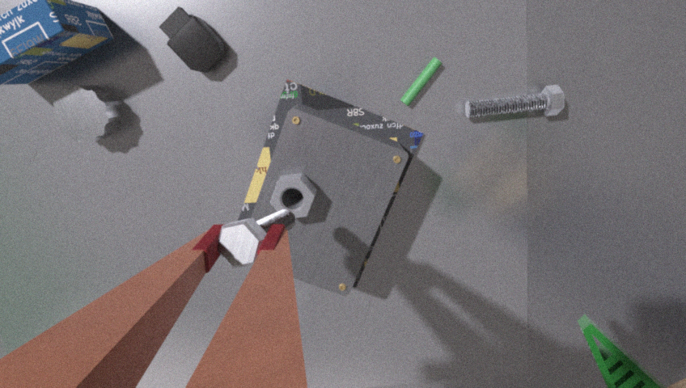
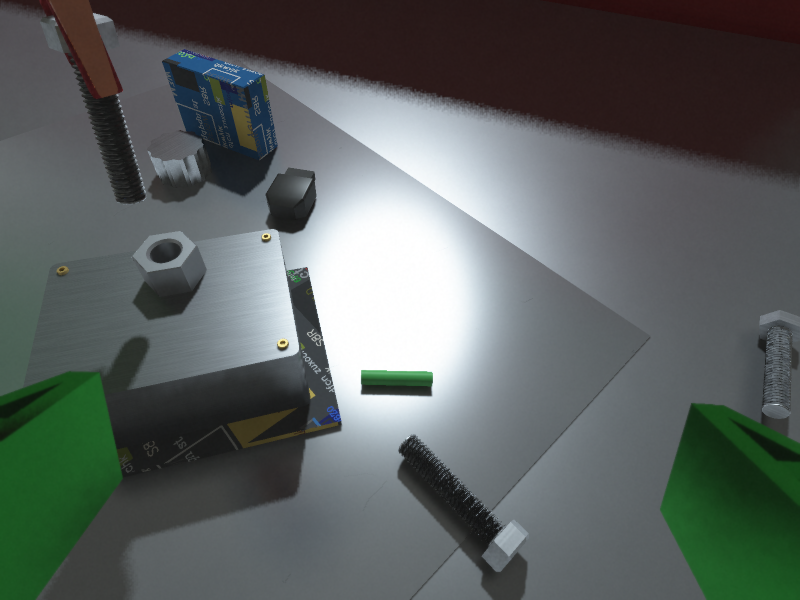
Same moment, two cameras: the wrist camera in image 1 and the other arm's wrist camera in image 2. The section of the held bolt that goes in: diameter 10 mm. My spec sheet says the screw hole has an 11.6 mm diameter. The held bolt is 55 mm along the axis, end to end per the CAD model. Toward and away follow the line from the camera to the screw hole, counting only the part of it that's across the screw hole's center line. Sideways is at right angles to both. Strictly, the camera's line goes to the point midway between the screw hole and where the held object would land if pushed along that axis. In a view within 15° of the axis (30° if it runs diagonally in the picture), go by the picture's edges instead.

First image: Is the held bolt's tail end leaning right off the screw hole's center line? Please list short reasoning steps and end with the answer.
Tip at (286, 219)
50 mm back along its center line: (243, 242)
If it were straight, that would be at (268, 263)
The difference has a component of 31.2 px left
At about 2.8 px/mm, that's 31.2 / 2.8 = 11.1 mm
Its tail end leans asin(11.1 / 50) = 13° that way, so its tip points right
Answer: No

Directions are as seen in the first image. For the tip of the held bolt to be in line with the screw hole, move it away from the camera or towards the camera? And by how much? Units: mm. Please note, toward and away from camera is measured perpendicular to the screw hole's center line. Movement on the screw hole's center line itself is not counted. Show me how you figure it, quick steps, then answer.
The first image: tip at (286, 219), screw hole at (292, 199)
The second image: tip at (131, 198), screw hole at (164, 250)
Let g be the gap along the axis, d the offset away from the first image's camera, and s the offset to the right in the first image
s ≈ 0.8 mm
In the first image it looks 9.8 mm out along the axis: 0.29 g + 0.96 d - 0.01 s = 9.8
In the second image it looks 20.1 mm out along the axis: 0.76 g + 0.2 d - 0.62 s = 20.1
Solving: g = 26.5 mm, d = 2.2 mm
Answer: 2.2 mm towards

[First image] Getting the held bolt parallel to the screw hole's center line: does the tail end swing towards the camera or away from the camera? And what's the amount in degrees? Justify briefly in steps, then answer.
Tip at (286, 219)
50 mm back along its center line: (243, 242)
If it were straight, that would be at (268, 263)
The difference has a component of 9.1 px towards the camera
At about 2.57 px/mm, that's 9.1 / 2.57 = 3.5 mm
Its tail end leans asin(3.5 / 50) = 4° that way, so its tip points away from the camera
Answer: 4° away
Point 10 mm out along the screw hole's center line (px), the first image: (290, 204)
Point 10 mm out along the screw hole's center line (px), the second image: (155, 231)
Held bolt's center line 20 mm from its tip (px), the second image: (114, 141)
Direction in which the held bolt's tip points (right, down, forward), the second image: [-0.04, 0.80, 0.60]
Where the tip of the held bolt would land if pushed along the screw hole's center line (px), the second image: (158, 253)
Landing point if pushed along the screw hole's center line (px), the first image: (292, 203)

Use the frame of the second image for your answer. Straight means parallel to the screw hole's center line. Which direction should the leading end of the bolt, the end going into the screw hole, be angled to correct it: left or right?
right

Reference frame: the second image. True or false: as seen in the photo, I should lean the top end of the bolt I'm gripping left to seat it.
True
